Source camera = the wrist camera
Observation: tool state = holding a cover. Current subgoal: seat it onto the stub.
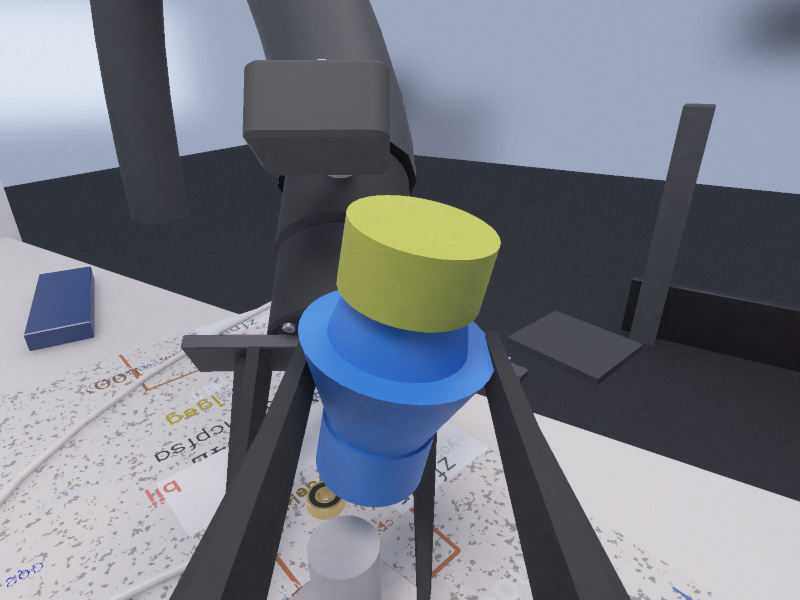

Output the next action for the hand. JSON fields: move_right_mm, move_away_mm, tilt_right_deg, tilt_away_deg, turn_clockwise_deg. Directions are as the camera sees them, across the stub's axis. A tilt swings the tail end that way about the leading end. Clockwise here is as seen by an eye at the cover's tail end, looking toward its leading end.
{"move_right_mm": -8.7, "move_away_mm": -11.9, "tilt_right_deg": -10, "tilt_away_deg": 6, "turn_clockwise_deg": 0}
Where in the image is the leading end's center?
[369, 461]
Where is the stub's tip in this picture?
[343, 545]
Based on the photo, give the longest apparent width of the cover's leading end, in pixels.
107
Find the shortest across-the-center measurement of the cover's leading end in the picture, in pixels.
84
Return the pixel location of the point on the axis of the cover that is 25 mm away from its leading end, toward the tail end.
[384, 396]
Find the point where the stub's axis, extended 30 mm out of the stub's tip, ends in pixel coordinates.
[337, 465]
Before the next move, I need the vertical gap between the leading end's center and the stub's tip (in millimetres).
19.2
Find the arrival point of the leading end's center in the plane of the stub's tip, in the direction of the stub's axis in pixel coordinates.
[371, 508]
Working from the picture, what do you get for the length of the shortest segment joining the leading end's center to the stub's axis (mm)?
14.7
